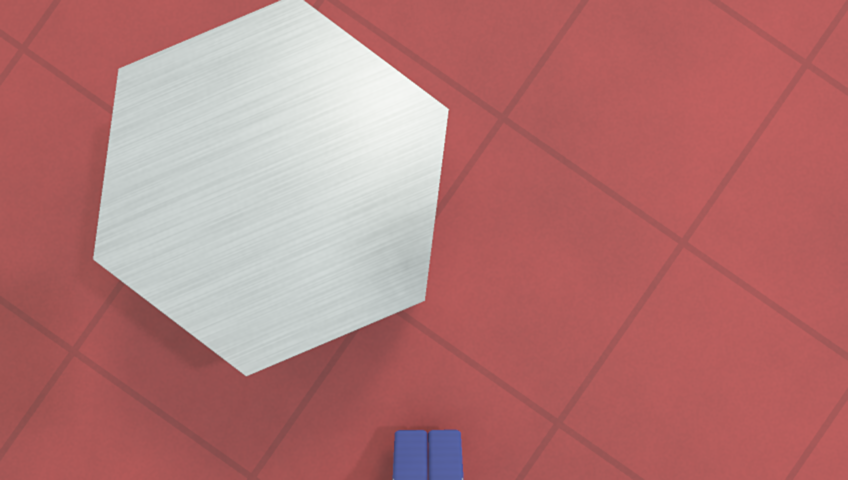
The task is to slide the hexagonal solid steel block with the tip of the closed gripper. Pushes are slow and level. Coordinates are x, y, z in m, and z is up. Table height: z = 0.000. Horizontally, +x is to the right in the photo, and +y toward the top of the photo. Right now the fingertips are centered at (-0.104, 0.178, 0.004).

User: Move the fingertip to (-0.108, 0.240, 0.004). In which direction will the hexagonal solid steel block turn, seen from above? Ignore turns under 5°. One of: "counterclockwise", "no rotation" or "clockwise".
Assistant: counterclockwise

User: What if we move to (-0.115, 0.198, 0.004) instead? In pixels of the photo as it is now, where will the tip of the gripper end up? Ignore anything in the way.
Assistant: (379, 352)
